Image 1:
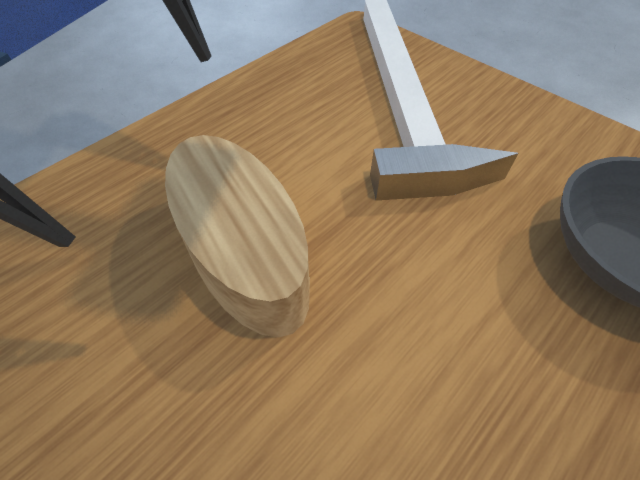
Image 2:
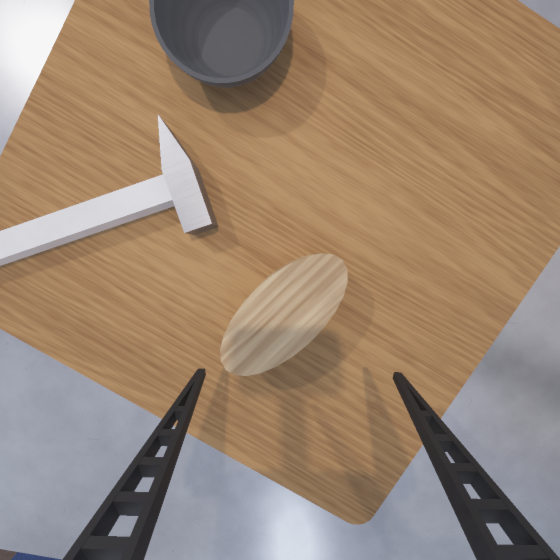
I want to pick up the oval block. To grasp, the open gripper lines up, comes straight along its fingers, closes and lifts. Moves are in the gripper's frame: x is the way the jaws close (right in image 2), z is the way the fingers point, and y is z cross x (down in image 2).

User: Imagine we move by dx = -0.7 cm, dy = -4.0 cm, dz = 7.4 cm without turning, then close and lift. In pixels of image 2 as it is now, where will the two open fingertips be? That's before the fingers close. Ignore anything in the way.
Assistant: (217, 249) and (354, 252)

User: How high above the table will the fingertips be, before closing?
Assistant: 2.4 cm

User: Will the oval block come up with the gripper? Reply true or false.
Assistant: false

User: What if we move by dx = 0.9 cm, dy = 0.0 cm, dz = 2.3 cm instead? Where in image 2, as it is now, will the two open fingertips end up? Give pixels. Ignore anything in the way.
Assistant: (230, 342) and (392, 345)

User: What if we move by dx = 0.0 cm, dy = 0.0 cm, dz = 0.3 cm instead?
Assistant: (206, 367) and (391, 371)

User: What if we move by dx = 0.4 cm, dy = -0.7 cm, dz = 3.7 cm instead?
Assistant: (227, 320) and (379, 322)

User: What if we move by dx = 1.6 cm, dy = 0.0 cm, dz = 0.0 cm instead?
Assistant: (236, 372) and (424, 375)

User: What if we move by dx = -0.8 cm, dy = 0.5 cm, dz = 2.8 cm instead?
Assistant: (205, 344) and (361, 347)

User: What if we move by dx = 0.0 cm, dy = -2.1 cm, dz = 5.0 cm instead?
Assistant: (222, 290) and (370, 292)

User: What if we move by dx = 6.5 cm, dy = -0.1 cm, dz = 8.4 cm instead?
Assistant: (315, 294) and (435, 296)

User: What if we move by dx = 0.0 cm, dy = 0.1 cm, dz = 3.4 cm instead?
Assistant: (219, 333) and (372, 335)
